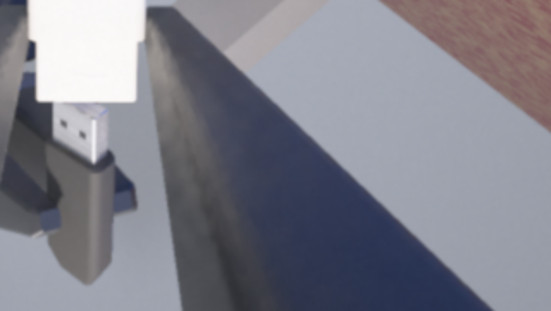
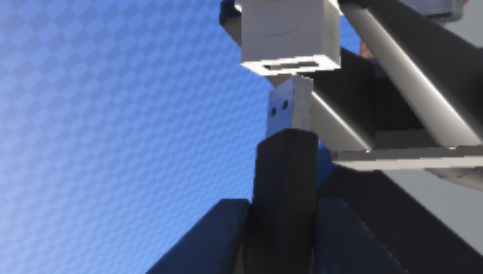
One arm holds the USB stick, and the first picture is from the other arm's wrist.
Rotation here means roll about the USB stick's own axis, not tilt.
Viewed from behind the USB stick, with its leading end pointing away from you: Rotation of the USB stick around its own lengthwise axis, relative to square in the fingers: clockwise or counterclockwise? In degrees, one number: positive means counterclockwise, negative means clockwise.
-28
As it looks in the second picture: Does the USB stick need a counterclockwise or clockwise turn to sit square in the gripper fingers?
counterclockwise
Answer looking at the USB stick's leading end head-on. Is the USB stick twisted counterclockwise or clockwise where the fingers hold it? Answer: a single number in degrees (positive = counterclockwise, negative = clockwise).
28
